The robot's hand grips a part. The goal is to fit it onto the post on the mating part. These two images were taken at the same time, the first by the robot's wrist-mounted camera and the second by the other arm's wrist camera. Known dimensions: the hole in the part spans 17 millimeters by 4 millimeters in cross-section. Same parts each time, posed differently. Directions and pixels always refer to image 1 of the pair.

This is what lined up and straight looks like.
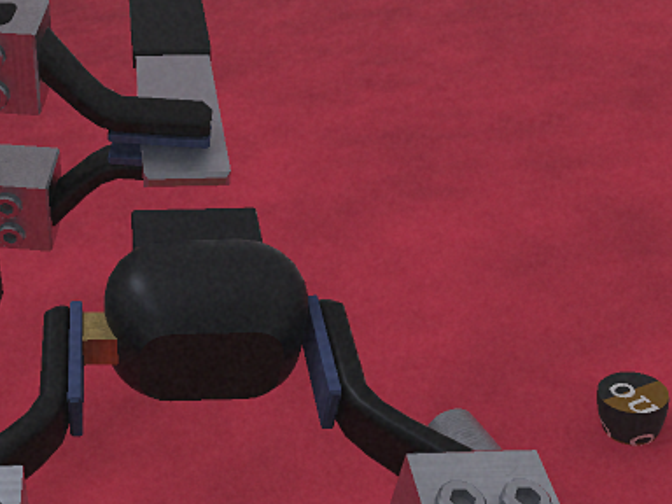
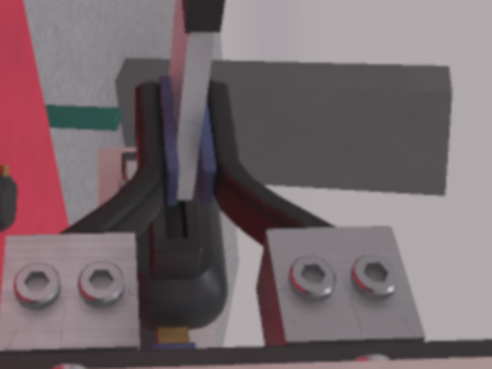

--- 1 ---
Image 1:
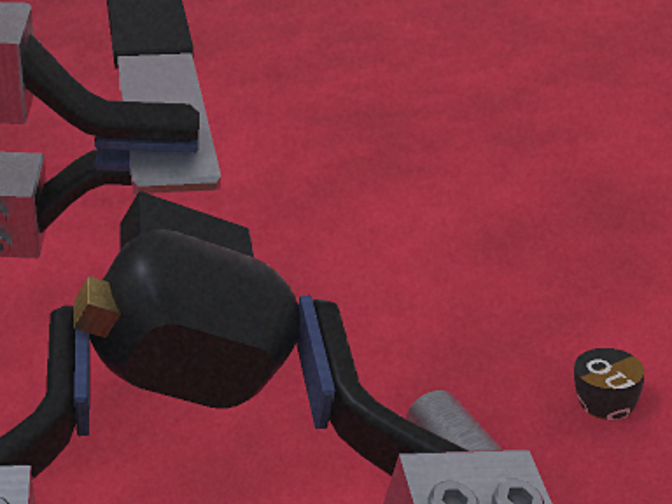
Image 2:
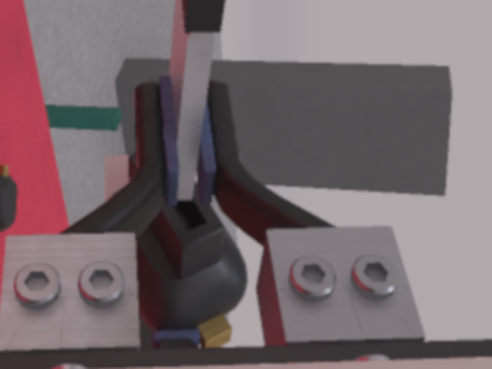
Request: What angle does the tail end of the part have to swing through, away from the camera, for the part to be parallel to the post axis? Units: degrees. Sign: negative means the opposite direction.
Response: 2

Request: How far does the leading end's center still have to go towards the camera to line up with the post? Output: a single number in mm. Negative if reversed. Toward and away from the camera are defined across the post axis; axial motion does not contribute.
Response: 0

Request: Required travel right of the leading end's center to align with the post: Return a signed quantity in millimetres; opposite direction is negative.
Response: 0

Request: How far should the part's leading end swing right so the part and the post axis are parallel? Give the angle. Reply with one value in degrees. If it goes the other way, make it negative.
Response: -3
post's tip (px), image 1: x=177, y=188
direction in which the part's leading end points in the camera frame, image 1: [-0.03, -0.67, 0.74]

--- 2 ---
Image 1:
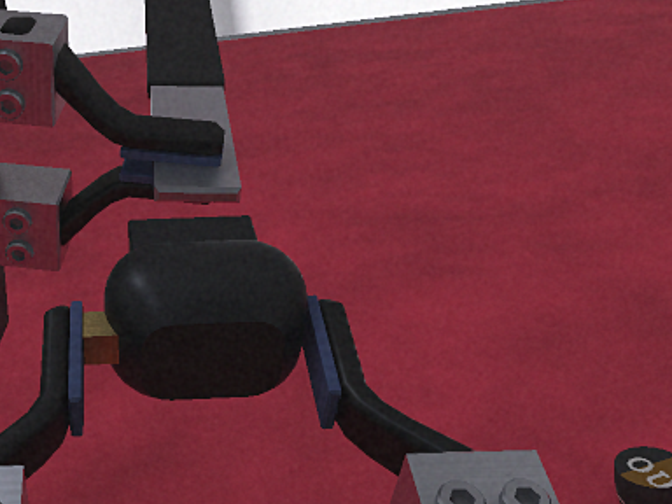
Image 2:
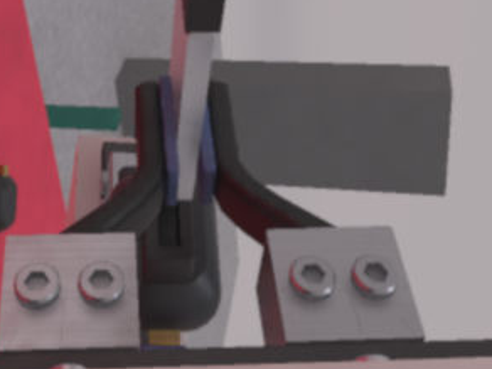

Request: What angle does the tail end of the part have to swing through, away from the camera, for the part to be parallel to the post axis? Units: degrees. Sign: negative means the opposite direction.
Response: 0

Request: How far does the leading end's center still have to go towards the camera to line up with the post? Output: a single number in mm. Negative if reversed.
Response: 1

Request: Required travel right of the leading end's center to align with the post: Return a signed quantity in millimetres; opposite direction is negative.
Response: 2

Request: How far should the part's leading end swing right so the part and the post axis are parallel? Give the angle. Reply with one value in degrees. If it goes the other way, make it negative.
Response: 3
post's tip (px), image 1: x=197, y=197
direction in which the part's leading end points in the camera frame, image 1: [-0.06, -0.58, 0.81]

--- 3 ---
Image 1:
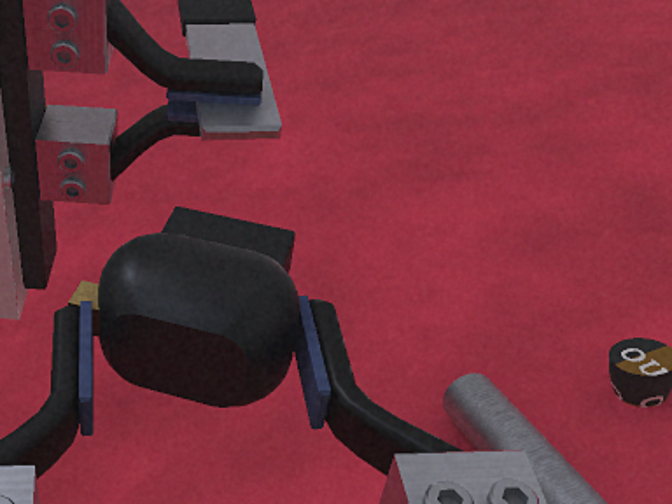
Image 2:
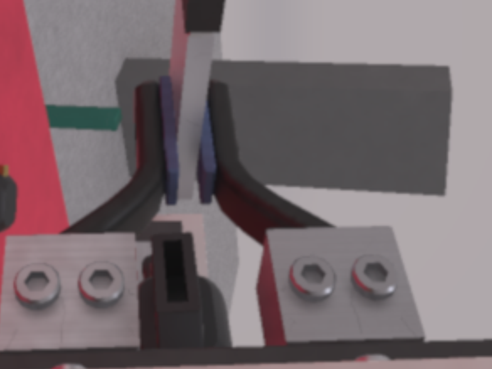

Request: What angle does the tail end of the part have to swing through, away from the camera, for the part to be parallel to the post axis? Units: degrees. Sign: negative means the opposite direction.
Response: 9

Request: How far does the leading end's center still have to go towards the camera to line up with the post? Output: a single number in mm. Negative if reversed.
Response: -2

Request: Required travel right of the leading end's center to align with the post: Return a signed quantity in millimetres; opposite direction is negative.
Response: 5

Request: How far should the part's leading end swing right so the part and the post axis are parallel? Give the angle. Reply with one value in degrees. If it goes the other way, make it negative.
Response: -20
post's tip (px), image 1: x=242, y=135
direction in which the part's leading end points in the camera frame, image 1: [0.33, -0.58, 0.74]
